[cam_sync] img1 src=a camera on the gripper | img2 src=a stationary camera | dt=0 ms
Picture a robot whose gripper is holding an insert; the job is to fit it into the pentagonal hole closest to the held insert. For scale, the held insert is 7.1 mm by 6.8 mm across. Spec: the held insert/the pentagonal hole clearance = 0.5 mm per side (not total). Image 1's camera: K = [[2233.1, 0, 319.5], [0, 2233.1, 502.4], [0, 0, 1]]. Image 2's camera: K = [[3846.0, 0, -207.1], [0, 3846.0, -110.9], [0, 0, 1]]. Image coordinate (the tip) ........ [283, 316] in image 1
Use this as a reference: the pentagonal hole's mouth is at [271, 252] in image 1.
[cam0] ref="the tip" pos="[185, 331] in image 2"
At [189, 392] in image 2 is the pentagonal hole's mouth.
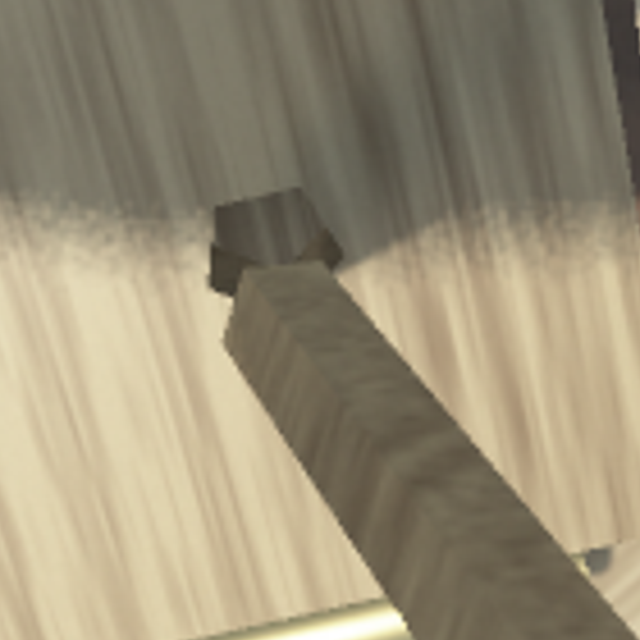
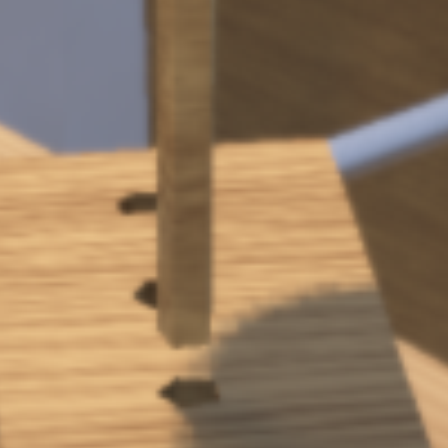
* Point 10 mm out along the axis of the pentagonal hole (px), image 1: [278, 321]
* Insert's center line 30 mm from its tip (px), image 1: [458, 552]
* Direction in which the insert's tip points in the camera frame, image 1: [-0.27, -0.41, 0.87]
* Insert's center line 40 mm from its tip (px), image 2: [186, 78]
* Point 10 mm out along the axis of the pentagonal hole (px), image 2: [187, 322]
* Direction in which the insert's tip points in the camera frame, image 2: [0.05, 0.83, 0.56]
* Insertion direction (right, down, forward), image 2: [0.06, 0.93, 0.36]
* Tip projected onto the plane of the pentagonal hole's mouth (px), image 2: [187, 393]
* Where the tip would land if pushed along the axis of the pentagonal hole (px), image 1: [276, 255]
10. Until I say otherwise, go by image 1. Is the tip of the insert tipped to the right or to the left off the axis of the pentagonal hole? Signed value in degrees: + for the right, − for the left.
-12
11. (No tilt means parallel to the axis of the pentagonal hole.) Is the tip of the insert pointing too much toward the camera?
No
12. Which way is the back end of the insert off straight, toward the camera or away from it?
Toward the camera, by 2°.
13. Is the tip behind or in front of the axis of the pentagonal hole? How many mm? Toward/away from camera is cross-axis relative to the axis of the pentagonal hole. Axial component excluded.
Behind, 0.3 mm
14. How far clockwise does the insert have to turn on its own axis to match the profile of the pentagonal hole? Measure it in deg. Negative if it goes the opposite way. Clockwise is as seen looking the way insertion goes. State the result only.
-13
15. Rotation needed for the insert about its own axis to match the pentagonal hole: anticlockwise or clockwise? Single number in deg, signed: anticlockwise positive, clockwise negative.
13
